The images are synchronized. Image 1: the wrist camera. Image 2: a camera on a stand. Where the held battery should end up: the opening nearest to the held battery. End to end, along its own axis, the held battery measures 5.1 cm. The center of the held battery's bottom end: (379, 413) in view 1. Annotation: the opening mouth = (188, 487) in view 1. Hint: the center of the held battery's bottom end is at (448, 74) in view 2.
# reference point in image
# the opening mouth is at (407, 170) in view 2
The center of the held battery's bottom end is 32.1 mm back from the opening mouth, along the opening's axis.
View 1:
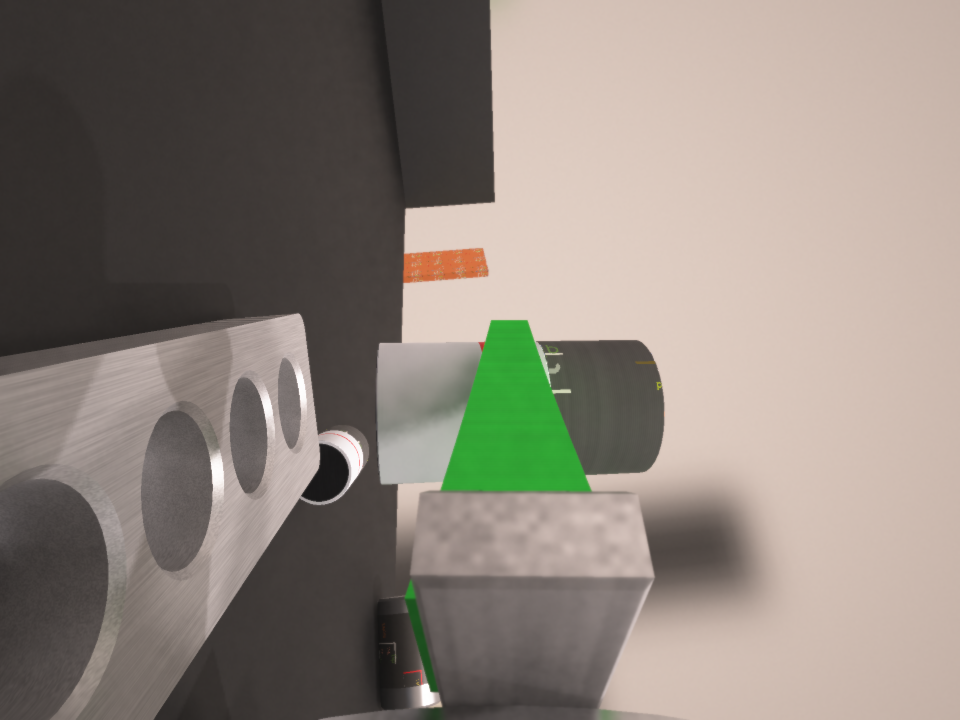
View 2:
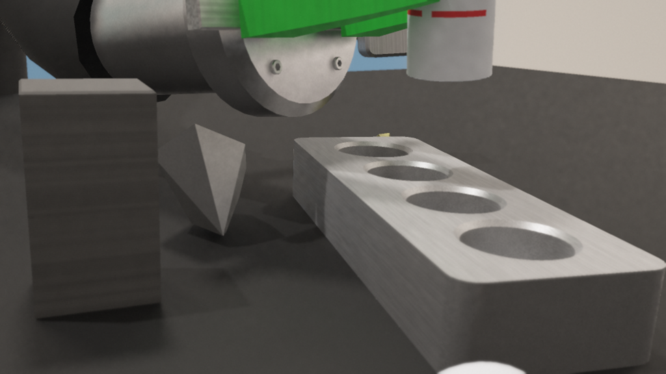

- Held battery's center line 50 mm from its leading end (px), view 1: (636, 405)
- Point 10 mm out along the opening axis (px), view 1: (248, 481)
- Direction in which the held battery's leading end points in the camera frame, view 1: [-0.99, 0.02, -0.14]
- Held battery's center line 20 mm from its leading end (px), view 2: (451, 8)
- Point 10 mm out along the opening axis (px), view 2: (410, 140)
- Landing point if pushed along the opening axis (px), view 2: (440, 175)
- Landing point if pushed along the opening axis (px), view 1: (201, 429)
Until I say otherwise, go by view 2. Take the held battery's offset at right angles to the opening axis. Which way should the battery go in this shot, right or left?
It should go left.
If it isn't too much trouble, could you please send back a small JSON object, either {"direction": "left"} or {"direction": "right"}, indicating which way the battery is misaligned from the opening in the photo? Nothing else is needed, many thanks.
{"direction": "right"}
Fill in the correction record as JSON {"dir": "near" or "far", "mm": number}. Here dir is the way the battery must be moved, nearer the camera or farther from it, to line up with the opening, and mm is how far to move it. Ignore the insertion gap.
{"dir": "far", "mm": 3.9}
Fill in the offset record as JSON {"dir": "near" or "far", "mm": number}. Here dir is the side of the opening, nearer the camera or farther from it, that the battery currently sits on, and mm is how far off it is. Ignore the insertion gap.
{"dir": "near", "mm": 3.9}
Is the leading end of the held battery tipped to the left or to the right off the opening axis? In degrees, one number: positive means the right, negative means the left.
+3
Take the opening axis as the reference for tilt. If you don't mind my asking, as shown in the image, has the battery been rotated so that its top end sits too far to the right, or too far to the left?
Its top end sits 3° too far to the left.
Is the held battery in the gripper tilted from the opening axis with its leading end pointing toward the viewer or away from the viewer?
Away
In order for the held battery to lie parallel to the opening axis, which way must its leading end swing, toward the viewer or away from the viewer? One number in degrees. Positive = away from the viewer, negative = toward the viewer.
-5
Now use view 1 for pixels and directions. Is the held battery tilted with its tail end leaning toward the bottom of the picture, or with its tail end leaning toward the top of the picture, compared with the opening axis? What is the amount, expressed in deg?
Down, 4°
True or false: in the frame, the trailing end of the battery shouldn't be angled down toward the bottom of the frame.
True
